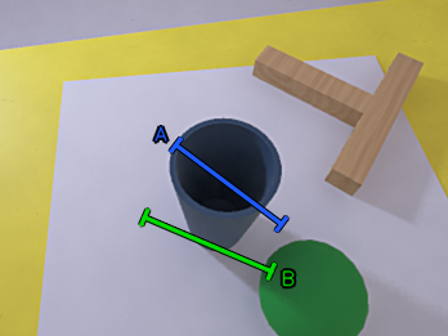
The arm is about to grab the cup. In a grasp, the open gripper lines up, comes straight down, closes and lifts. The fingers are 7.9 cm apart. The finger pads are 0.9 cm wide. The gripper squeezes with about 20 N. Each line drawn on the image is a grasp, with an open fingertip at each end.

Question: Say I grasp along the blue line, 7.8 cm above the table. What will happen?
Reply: It's held firmly, and lifts cleanly.
